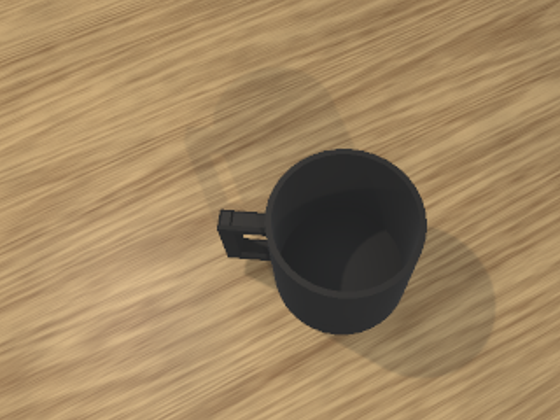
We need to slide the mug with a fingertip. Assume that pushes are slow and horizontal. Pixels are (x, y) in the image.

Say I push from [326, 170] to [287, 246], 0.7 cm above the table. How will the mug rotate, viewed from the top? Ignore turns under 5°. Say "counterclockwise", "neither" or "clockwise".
counterclockwise
